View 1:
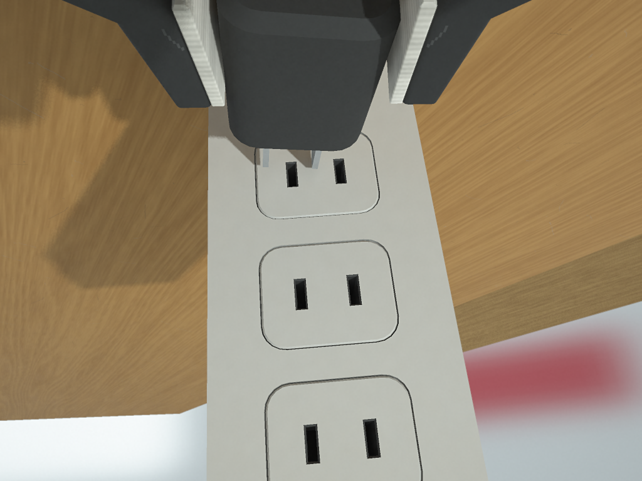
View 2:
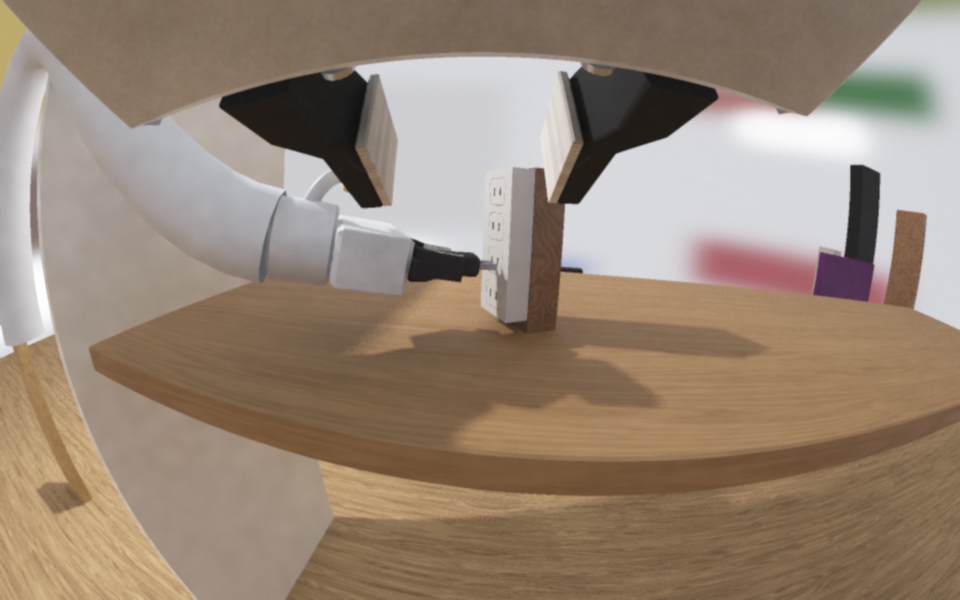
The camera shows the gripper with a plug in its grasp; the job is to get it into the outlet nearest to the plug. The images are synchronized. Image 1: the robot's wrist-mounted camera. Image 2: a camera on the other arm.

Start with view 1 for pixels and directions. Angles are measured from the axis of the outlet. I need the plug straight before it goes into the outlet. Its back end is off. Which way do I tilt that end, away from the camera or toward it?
Away from the camera.
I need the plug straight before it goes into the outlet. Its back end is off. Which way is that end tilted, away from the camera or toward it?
Toward the camera.
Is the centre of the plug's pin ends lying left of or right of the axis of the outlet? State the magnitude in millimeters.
Left, 6.6 mm
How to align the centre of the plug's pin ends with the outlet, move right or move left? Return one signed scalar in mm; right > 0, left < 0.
+6.6
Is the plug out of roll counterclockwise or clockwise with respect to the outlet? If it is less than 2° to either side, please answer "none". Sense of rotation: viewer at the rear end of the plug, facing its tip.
Clockwise
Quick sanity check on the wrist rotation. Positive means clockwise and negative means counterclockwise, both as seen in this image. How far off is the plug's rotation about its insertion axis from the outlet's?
3.4°
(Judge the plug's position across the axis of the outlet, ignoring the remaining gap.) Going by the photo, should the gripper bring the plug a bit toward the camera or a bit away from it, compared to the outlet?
A bit toward the camera, 3.3 mm.
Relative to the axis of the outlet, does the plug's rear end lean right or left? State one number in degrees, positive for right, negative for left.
+5.9
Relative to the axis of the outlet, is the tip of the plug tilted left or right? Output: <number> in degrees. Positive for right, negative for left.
-5.9
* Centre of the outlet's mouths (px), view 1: [315, 172]
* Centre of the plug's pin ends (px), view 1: [290, 158]
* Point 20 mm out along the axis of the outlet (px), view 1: [316, 126]
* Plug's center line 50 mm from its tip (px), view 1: [308, 10]
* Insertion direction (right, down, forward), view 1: [-0.01, 0.40, 0.92]
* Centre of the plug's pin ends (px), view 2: [495, 265]
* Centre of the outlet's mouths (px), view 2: [494, 260]
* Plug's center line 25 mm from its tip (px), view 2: [469, 264]
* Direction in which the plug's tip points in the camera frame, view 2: [0.95, 0.02, 0.31]
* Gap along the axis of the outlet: 2.4 mm
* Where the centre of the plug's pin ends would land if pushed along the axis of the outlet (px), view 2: [497, 265]
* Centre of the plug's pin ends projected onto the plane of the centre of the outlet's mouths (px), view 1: [290, 162]
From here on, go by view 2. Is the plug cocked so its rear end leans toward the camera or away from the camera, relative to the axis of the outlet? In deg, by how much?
Away, 4.9°
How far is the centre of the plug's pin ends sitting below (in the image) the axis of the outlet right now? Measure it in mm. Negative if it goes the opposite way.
+4.6
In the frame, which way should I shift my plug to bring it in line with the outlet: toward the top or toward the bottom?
top
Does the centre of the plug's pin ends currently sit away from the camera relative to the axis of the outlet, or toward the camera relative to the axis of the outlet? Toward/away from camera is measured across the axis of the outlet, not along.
Toward
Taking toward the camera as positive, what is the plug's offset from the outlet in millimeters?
5.8 mm
